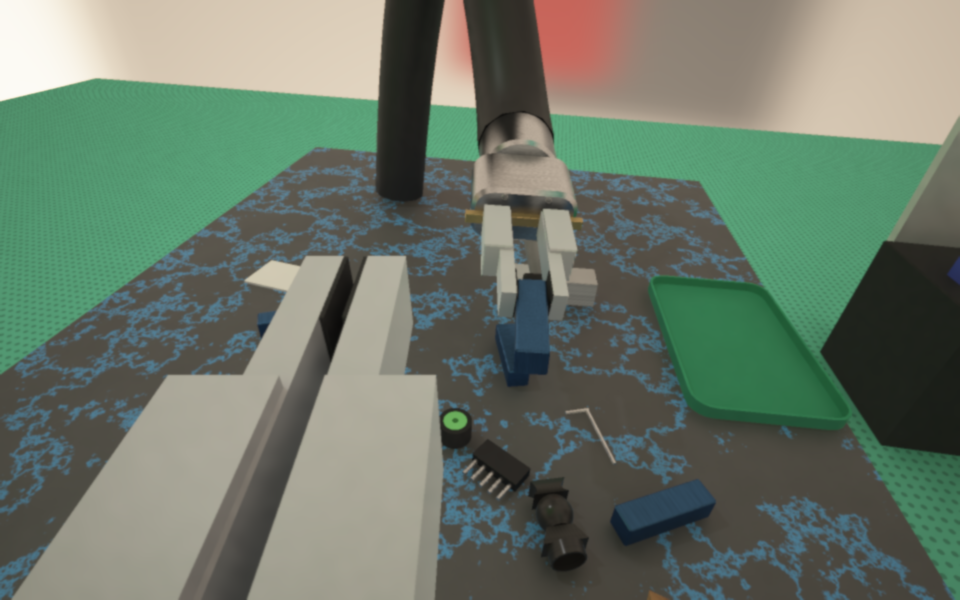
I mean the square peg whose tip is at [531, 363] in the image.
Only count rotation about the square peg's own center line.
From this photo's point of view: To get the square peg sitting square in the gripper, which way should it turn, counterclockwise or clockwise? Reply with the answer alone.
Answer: Clockwise
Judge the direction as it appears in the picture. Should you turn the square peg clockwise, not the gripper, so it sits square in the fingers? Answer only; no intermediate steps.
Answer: Yes
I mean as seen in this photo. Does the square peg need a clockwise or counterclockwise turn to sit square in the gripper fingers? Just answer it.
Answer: Clockwise
